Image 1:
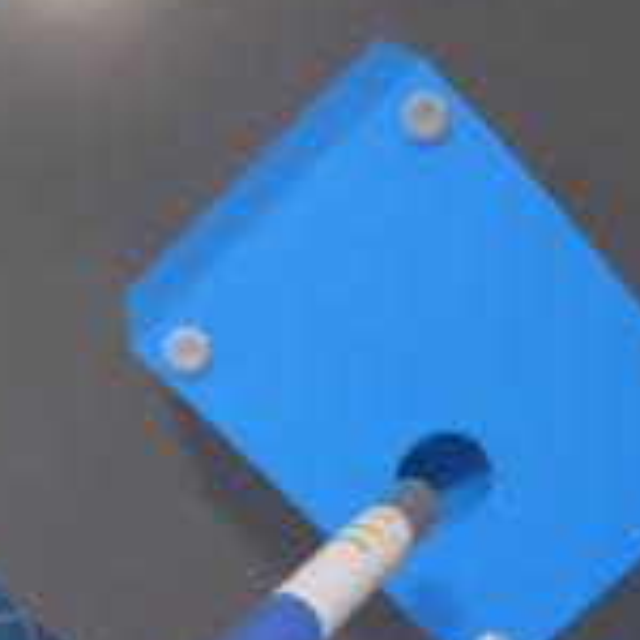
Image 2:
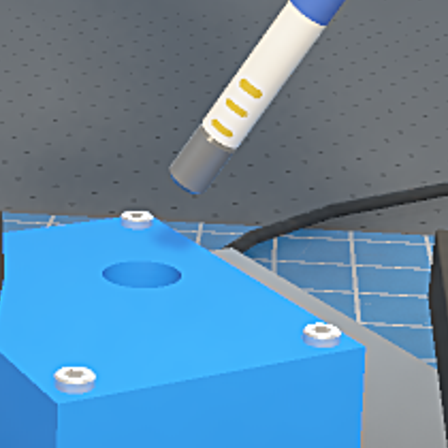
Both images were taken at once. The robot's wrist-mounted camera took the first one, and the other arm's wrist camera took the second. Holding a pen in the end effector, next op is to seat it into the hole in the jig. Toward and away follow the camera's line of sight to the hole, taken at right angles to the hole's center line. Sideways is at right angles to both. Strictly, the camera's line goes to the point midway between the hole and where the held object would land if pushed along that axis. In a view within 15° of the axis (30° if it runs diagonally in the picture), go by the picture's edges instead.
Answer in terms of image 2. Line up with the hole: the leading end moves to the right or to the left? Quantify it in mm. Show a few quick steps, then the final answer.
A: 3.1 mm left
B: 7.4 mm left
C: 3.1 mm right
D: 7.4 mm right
Leading end at [184, 183], hole at [142, 274]
Gap along the axis ≈ 20.4 mm
Pushed straight in, it lands at [181, 288]
Its miss has a component of 39.4 px to the right
Scale that way ≈ 5.3 px/mm
Offset = 39.4 / 5.3 = 7.4 mm
Final answer: B
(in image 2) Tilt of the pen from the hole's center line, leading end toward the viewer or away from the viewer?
Away
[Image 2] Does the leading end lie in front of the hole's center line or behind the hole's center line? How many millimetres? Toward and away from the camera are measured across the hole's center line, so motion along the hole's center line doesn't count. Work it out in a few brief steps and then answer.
Image 2: leading end at [184, 183], hole at [142, 274]
Image 1: leading end at [415, 503], hole at [444, 479]
Let g be the gap along the axis, d the offset away from image 2's camera, and s the offset to the right in image 2
s ≈ 7.4 mm
In image 2 it looks 16.8 mm out along the axis: 0.94 g + 0.33 d = 16.8
In image 1 it looks 0.8 mm out along the axis: 0.43 g + 0.86 d - 0.26 s = 0.8
Solving: g = 20.3 mm, d = -7.0 mm
Final answer: In front, 7.0 mm
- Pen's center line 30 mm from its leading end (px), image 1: [327, 590]
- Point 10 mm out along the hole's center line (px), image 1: [459, 505]
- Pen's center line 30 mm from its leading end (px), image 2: [275, 57]
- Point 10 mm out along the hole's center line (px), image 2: [143, 224]
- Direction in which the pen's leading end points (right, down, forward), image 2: [-0.54, 0.79, 0.29]
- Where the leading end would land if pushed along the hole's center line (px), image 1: [386, 449]
